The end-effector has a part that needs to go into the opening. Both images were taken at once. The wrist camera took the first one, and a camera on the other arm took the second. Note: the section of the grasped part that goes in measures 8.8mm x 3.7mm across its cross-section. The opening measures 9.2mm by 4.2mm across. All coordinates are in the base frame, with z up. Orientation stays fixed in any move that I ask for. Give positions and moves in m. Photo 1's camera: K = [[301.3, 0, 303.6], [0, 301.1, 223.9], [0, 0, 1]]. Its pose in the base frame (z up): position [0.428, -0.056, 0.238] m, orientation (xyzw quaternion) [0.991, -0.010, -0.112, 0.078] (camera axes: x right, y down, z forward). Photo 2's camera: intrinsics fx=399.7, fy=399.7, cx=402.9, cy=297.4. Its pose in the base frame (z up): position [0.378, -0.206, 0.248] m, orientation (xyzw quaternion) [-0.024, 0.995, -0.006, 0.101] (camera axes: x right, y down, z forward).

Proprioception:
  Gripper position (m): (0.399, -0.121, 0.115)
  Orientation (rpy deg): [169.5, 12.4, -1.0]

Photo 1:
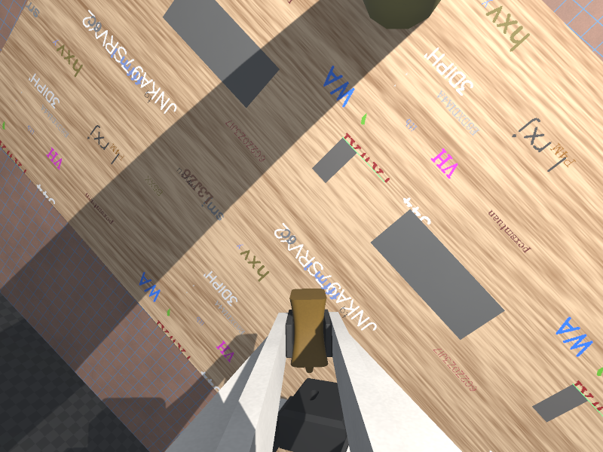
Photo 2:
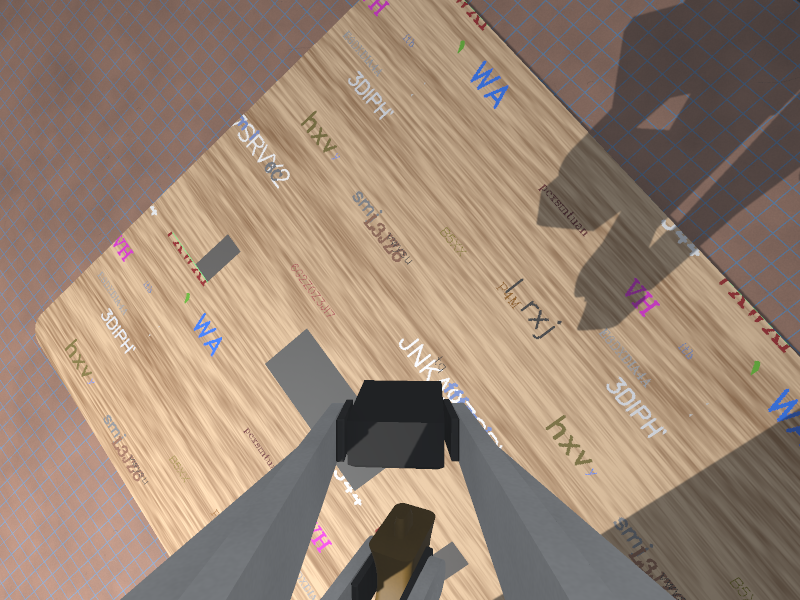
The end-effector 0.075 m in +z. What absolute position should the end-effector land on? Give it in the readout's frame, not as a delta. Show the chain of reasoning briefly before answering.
Now at (0.399, -0.121, 0.115)
Move by (0.000, 0.000, 0.075)
x: 0.399 + 0.000 = 0.399
y: -0.121 + 0.000 = -0.121
z: 0.115 + 0.075 = 0.190
Answer: (0.399, -0.121, 0.190)

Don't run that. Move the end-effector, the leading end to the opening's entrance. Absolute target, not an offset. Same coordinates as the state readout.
(0.398, -0.140, 0.106)
